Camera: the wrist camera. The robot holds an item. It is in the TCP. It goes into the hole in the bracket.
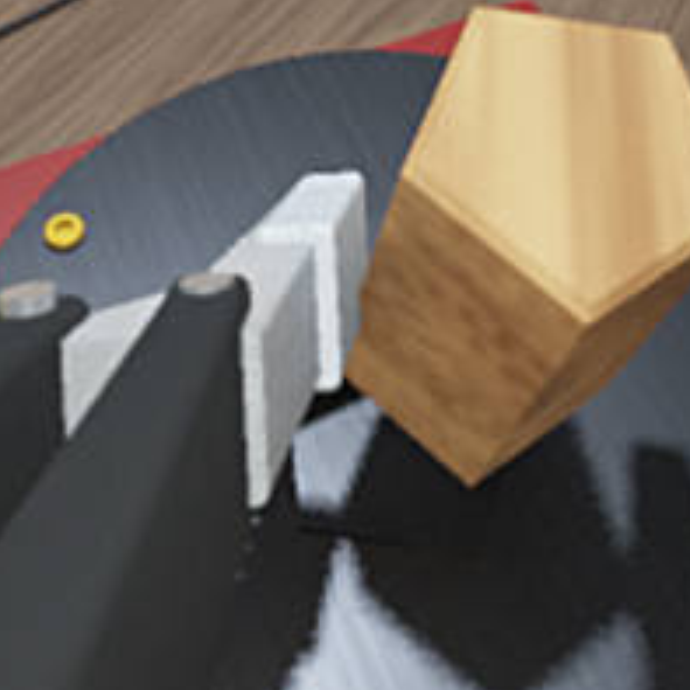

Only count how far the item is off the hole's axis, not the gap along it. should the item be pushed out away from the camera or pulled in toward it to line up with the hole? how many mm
pulled in toward the camera, 4.5 mm
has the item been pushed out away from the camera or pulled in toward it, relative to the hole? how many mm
pushed out away from the camera, 4.5 mm
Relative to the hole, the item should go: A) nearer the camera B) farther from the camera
A
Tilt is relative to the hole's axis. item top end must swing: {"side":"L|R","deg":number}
{"side":"L","deg":4.4}
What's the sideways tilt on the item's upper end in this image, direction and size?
Right, 4.4°
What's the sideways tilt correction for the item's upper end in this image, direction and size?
Left, 4.4°
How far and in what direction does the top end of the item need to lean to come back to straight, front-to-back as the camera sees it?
4.3° away from the camera
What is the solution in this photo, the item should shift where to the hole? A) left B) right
A
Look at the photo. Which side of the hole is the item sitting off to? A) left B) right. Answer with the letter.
B
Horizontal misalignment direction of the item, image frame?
right
